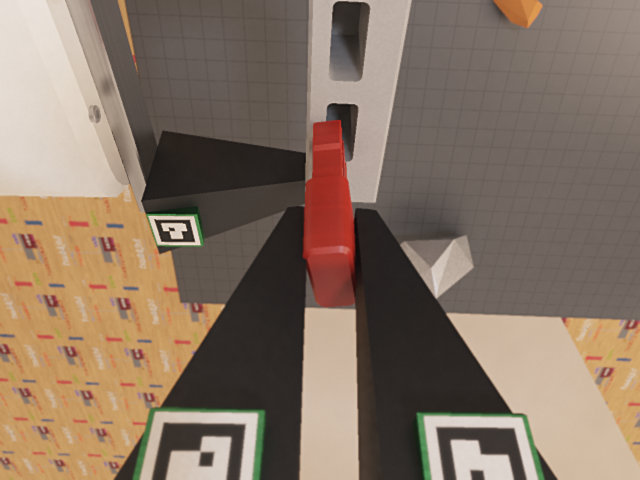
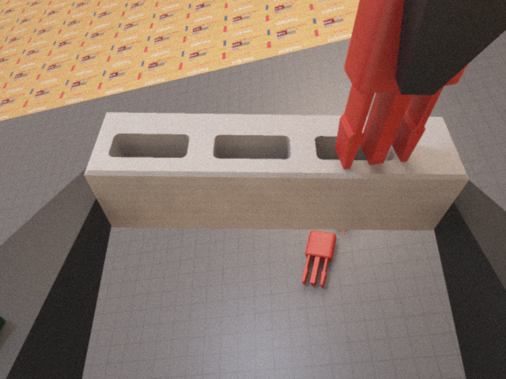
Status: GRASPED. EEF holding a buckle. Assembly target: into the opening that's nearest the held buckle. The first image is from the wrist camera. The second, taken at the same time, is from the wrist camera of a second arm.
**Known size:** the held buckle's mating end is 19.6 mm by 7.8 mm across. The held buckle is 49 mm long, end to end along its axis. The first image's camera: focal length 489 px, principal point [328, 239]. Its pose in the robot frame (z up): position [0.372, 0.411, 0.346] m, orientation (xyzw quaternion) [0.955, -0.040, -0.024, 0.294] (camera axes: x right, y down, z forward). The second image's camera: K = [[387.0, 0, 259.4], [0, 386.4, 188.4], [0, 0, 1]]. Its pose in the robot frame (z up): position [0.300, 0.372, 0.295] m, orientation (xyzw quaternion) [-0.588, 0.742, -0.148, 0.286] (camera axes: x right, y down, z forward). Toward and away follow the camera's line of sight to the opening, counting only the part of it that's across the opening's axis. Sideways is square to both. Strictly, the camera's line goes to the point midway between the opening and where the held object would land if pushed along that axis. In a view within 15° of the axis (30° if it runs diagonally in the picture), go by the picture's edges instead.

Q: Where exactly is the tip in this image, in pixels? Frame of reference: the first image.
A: [330, 145]
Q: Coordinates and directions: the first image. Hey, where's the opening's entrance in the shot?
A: [340, 134]
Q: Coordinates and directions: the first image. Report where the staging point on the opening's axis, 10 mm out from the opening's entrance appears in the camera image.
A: [341, 156]
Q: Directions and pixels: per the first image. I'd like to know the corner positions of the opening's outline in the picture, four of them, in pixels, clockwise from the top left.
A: [327, 102], [359, 104], [352, 161], [323, 160]
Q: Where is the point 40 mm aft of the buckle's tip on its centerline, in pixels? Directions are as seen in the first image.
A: [332, 252]
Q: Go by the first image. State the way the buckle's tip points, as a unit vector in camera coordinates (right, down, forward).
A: [-0.01, -0.77, 0.64]
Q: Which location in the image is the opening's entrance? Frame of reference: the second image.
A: [353, 147]
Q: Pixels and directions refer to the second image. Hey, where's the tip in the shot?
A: [370, 154]
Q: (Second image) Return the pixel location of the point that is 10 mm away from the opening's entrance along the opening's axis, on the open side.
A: [362, 120]
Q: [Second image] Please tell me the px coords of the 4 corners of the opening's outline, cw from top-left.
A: [314, 135], [388, 136], [395, 160], [317, 159]
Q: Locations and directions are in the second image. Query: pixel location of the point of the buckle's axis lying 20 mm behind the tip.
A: [393, 94]
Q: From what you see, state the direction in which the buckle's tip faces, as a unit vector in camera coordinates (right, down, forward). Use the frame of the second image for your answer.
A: [-0.03, 0.61, 0.79]
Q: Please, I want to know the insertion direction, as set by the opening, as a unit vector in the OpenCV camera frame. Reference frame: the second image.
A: [-0.02, 0.61, 0.79]
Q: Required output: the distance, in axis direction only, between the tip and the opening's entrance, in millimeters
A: 0 mm
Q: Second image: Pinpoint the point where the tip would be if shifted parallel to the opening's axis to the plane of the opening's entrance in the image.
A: [370, 155]
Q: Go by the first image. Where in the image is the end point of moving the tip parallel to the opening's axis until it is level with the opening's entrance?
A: [330, 144]
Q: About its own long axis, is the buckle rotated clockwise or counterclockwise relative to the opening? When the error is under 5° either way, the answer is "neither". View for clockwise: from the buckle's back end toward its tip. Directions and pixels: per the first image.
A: counterclockwise
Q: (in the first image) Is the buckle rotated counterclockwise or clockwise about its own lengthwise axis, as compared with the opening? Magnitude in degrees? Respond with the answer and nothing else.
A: counterclockwise, 10°
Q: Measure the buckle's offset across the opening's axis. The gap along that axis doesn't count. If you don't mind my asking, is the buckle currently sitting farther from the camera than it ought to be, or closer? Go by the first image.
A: farther
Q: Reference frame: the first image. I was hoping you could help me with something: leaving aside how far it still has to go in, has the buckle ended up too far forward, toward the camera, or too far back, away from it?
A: back
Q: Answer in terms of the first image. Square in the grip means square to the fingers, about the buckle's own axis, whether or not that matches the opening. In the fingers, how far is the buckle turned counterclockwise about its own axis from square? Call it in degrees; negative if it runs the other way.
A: +10
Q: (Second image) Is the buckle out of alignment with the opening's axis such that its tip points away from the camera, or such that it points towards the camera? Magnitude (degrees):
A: 0°
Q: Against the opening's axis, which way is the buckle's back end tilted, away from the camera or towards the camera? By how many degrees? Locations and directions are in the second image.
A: 0°
